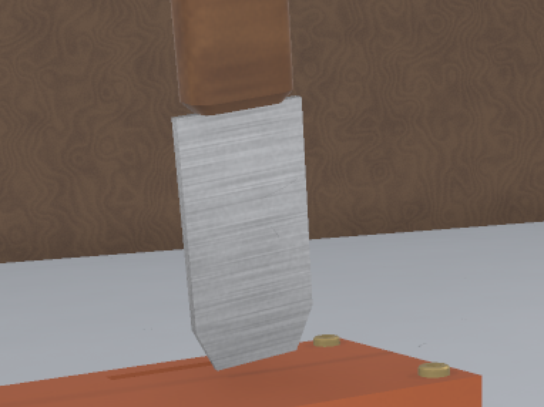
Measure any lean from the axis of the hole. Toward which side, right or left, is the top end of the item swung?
left

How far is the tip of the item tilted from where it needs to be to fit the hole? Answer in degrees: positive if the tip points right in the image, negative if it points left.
+2°

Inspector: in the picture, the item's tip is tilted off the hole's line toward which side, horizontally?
Right

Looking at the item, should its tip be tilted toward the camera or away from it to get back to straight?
toward

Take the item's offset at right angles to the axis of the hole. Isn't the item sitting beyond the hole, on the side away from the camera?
No

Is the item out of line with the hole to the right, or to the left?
right

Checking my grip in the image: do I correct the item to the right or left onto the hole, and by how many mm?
Left, 16 mm
